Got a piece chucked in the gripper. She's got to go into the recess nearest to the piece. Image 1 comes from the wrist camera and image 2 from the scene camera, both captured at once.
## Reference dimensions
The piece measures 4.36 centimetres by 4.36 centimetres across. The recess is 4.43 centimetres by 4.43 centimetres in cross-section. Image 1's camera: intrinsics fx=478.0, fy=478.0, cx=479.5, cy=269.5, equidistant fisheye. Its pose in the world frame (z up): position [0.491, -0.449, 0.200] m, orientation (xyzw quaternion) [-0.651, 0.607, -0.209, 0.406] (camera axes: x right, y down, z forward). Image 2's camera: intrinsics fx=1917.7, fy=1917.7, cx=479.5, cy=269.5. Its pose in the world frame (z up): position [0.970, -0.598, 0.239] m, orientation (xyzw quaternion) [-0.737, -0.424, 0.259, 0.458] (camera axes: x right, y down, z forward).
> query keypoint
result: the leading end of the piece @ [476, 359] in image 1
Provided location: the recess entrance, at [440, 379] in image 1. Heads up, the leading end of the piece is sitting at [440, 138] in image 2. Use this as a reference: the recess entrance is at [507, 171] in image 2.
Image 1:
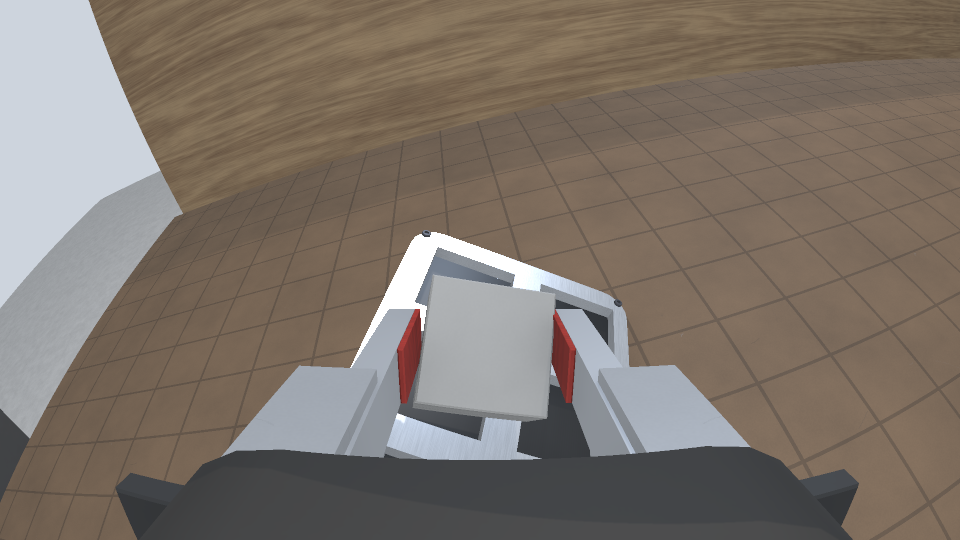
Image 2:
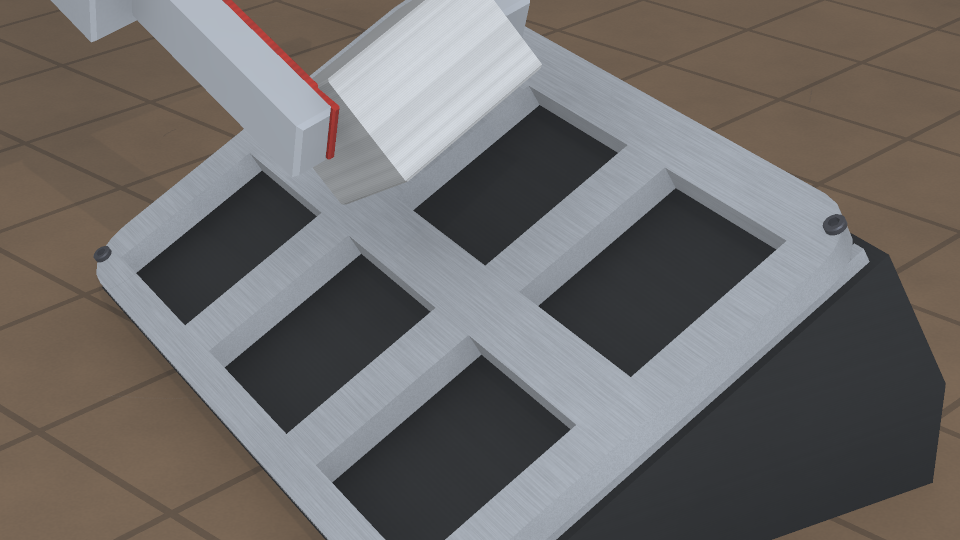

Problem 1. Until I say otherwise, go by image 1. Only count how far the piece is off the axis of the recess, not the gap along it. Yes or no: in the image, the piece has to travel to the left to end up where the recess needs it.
Yes
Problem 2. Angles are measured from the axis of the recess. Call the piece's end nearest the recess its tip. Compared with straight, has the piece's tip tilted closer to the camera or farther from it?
Farther from the camera.
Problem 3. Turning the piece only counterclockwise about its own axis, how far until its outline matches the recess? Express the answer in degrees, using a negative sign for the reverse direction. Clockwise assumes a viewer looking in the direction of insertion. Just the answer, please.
-10.9
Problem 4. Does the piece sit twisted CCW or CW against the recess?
It sits twisted 10.9° CCW.
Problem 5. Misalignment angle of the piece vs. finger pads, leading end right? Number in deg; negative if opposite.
-9.3
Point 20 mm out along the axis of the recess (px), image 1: [452, 351]
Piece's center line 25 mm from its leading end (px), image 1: [487, 347]
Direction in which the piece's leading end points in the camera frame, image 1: [-0.16, 0.34, 0.93]
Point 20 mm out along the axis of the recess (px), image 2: [472, 112]
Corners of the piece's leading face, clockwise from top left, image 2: [345, 204], [469, 100], [540, 68], [407, 181]
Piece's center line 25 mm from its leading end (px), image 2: [374, 52]
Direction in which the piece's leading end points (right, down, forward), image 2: [0.60, 0.78, 0.18]
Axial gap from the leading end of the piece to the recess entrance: 20.0 mm
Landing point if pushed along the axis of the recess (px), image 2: [477, 197]
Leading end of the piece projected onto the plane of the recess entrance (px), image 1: [462, 387]
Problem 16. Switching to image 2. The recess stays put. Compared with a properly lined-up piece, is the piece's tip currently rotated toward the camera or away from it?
The tip is rotated 27.2° toward the camera.
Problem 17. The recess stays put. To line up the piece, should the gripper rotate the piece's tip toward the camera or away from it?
Rotate the tip 27.2° away from the camera.
